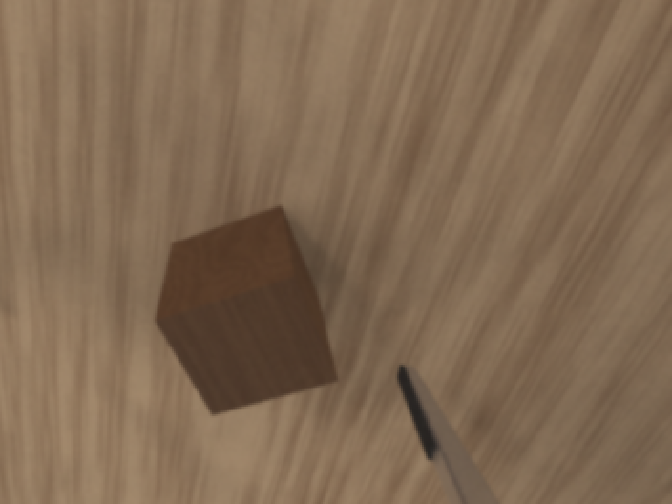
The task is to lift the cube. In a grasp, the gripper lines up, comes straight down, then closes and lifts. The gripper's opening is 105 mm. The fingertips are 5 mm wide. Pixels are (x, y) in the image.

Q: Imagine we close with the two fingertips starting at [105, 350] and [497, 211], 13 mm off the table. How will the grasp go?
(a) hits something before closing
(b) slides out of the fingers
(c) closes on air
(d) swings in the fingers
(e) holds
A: e
